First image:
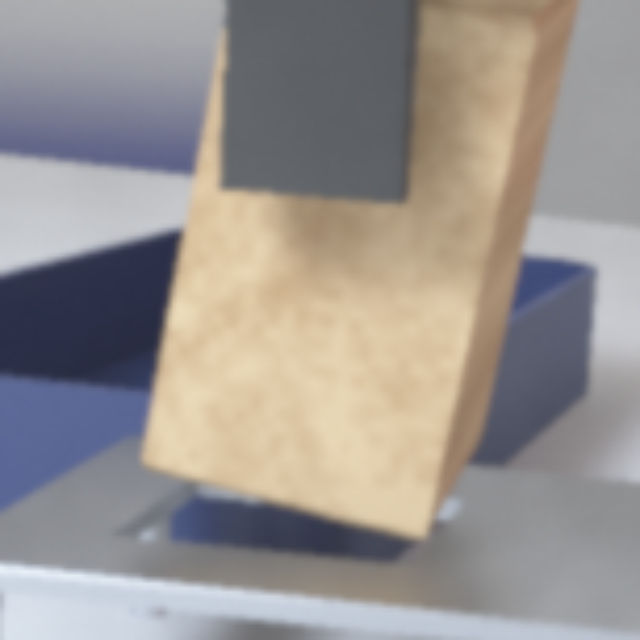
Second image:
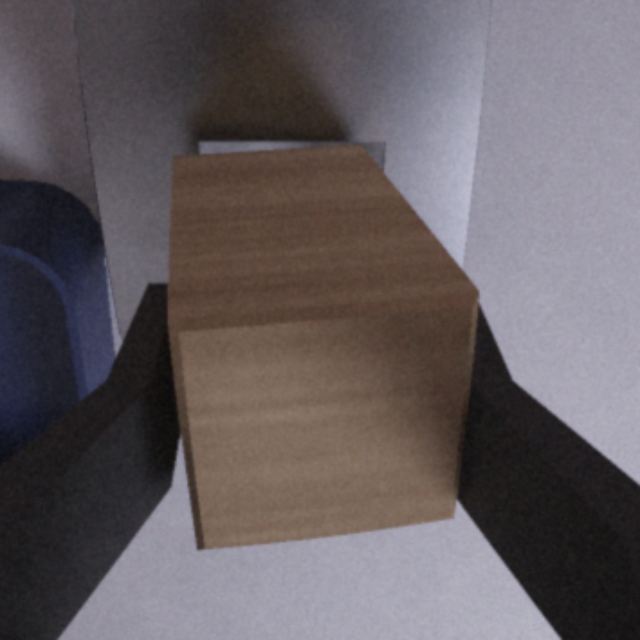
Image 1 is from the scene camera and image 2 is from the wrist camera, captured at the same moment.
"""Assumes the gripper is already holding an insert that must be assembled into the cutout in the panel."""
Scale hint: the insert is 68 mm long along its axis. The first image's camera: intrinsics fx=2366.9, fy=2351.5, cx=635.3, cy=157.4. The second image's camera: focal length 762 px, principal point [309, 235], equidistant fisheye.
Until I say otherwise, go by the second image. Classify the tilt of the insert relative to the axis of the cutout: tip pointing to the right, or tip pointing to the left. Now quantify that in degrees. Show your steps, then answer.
Tip at [270, 235]
50 mm back along its center line: [308, 365]
If it were straight, that would be at [256, 410]
The difference has a component of 49.0 px to the right
At about 6.79 px/mm, that's 49.0 / 6.79 = 7.2 mm
Its back end leans asin(7.2 / 50) = 8° that way, so its tip points to the left
Answer: left, 8°
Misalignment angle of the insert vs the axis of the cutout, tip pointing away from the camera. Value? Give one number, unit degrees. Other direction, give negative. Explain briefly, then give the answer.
Tip at [270, 235]
50 mm back along its center line: [308, 365]
If it were straight, that would be at [256, 410]
The difference has a component of 42.5 px nearer to the camera
At about 4.93 px/mm, that's 42.5 / 4.93 = 8.6 mm
Its back end leans asin(8.6 / 50) = 10° that way, so its tip points further from the camera
Answer: 10
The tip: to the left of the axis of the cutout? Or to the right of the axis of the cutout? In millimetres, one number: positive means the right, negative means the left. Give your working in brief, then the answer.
Tip at [270, 235], cutout at [292, 222]
Gap along the axis ≈ 7.0 mm
Pushed straight in, it lands at [271, 218]
Its miss has a component of 21.1 px to the left
Scale that way ≈ 4.73 px/mm
Offset = 21.1 / 4.73 = 4.5 mm
Answer: -4.5
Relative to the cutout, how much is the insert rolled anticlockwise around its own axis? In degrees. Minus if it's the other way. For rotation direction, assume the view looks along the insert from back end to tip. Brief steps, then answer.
Across its tip, its midline runs from [185, 241] to [353, 229]
Matched to the cutout, that would run from [185, 241] to [353, 229]
So it's rolled about 0°
Answer: 0
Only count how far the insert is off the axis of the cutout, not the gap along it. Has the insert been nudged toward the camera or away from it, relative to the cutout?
Toward it
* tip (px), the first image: [318, 458]
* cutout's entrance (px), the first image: [297, 516]
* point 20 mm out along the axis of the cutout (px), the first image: [308, 366]
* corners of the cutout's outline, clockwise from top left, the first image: [111, 535], [197, 473], [465, 500], [412, 566]
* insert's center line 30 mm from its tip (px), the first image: [362, 246]
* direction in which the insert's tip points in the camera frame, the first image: [-0.22, 0.94, 0.24]
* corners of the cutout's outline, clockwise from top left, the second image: [198, 142], [385, 141], [377, 294], [210, 294]
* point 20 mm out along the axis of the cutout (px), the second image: [290, 276]
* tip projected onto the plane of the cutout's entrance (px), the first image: [314, 510]
